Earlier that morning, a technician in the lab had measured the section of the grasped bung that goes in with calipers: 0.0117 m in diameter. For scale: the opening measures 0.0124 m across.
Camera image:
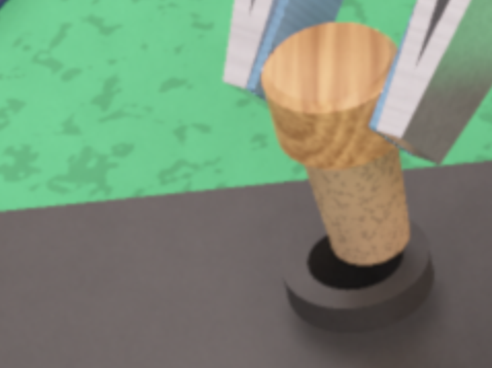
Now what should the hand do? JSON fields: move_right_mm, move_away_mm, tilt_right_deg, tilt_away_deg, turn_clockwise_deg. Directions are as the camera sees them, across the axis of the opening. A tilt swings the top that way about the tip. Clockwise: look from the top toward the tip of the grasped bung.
{"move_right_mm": -2.4, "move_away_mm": -0.7, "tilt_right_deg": 2, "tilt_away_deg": 2, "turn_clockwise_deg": 0}
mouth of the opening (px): (355, 257)
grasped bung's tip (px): (370, 236)
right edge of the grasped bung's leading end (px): (409, 228)
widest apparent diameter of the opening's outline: 98 px
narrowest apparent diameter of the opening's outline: 64 px
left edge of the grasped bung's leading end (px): (331, 245)
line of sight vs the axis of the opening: 50°
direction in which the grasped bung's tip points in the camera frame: [0.10, 0.63, 0.77]
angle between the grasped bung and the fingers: 56°
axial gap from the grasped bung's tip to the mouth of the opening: 0.22 cm
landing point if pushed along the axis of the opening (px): (373, 250)
